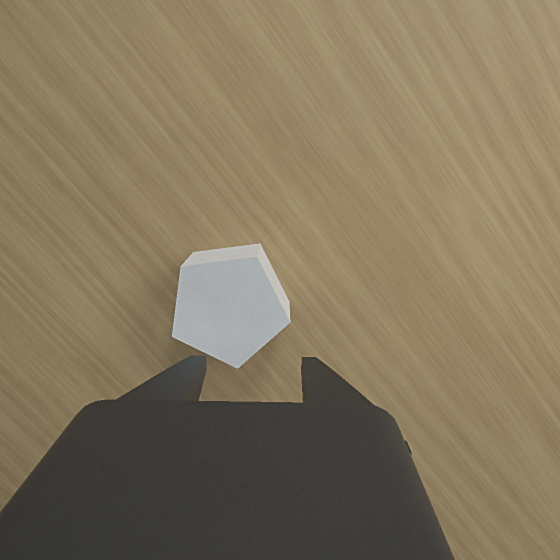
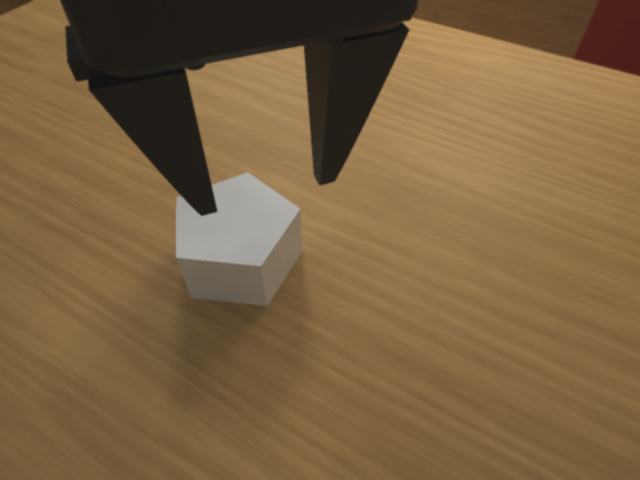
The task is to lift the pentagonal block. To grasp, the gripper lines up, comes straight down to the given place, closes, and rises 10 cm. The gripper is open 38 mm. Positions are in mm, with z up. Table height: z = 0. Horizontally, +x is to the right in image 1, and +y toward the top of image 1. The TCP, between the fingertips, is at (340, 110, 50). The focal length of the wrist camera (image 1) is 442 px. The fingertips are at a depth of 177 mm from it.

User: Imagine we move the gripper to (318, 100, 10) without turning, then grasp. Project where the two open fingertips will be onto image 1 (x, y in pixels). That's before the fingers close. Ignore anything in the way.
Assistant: (175, 342) and (252, 344)

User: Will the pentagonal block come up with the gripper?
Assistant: No
